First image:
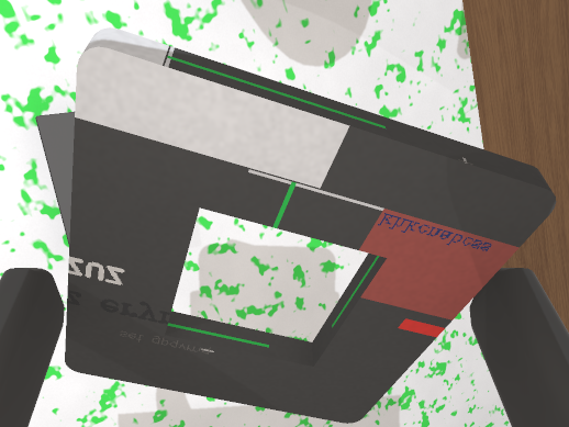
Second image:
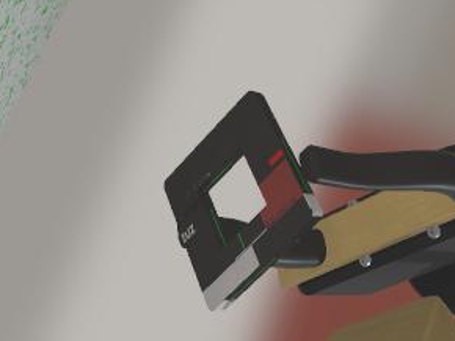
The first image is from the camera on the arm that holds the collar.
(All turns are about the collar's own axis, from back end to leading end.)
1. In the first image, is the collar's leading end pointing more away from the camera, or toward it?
away
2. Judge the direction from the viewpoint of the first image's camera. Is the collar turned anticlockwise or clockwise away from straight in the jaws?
clockwise
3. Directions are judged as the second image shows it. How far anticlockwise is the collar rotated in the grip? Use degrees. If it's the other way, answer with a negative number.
17.0
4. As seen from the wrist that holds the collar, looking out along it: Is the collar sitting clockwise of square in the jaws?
yes
